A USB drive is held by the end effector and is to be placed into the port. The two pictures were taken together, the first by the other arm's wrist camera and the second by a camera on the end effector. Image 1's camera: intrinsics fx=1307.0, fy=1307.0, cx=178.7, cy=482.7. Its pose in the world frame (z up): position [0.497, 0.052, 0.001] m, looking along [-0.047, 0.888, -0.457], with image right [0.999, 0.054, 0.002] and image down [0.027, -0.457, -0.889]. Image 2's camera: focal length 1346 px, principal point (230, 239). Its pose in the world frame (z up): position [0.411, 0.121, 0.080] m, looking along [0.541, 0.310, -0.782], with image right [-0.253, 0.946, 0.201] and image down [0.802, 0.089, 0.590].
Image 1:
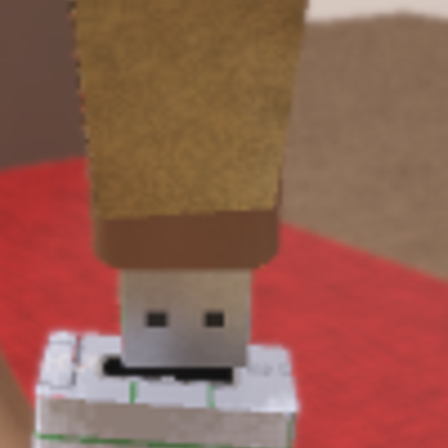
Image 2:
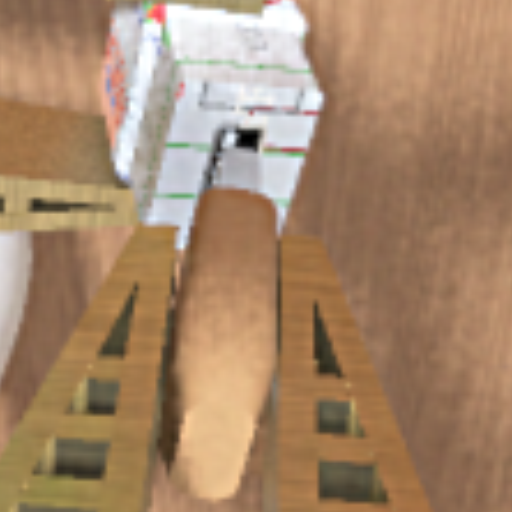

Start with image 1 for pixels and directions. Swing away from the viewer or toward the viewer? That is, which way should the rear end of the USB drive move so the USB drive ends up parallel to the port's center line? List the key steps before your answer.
If it were straight, the USB drive would be seen about 69° from end-on
It's seen about 54° from end-on
Its rear end leans 69 - 54 = 15° toward the viewer, so its tip points away from the viewer
Answer: Away

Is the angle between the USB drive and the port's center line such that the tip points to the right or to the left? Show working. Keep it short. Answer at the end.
Tip at (185, 354)
10 mm back along its center line: (185, 265)
If it were straight, that would be at (193, 253)
The difference has a component of 6.9 px to the left
At about 10.9 px/mm, that's 6.9 / 10.9 = 0.6 mm
Its rear end leans asin(0.6 / 10) = 3° that way, so its tip points to the right
Answer: Right

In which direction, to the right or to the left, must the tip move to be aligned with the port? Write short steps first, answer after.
Tip at (185, 354), port at (168, 370)
Gap along the axis ≈ 1.7 mm
Pushed straight in, it lands at (184, 371)
Its miss has a component of 15.8 px to the right
Scale that way ≈ 10.35 px/mm
Offset = 15.8 / 10.35 = 1.5 mm
Answer: Left

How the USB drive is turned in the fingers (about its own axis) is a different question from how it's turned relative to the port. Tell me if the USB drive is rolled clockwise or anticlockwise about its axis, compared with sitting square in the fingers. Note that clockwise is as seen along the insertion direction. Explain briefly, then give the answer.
Across its tip, its midline runs from (123, 354) to (248, 354)
Square in the fingers, that would run from (123, 359) to (247, 349)
So it's rolled about 7° clockwise
Answer: Clockwise
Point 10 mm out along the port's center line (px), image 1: (175, 271)
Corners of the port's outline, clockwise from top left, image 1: (105, 356), (232, 365), (233, 385), (102, 376)
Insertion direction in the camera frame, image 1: [-0.07, 0.89, 0.46]
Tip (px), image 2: (231, 191)
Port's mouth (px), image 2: (230, 171)
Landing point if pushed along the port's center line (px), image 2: (228, 182)
